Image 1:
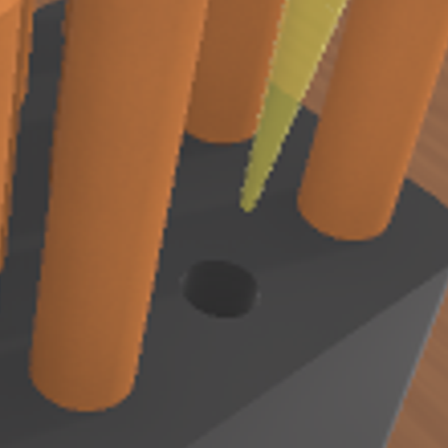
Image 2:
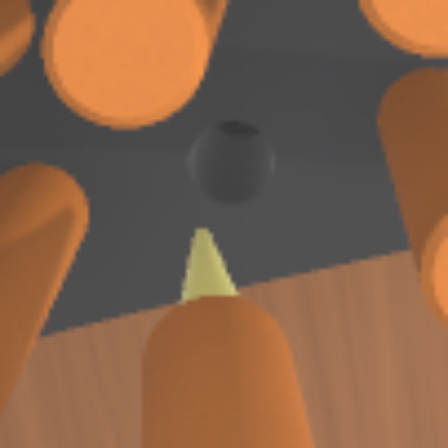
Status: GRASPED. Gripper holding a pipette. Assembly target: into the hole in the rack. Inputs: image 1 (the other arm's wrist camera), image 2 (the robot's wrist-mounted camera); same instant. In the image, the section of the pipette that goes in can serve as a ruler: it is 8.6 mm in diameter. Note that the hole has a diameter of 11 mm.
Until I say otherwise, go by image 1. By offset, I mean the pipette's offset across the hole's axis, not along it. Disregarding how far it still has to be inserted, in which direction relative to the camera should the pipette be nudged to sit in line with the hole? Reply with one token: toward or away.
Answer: away
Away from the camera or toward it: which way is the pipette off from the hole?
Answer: toward
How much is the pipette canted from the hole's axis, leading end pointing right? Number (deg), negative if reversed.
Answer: -4
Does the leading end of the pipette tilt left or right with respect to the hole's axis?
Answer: Left
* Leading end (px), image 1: [246, 206]
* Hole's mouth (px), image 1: [220, 288]
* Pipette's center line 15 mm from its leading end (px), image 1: [277, 113]
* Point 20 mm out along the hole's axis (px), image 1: [246, 181]
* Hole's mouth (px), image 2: [231, 163]
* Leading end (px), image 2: [201, 234]
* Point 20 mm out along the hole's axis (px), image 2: [225, 199]
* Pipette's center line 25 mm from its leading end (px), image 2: [209, 297]
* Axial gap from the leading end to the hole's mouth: 20.2 mm
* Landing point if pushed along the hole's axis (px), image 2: [209, 195]
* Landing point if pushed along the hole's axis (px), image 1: [219, 315]
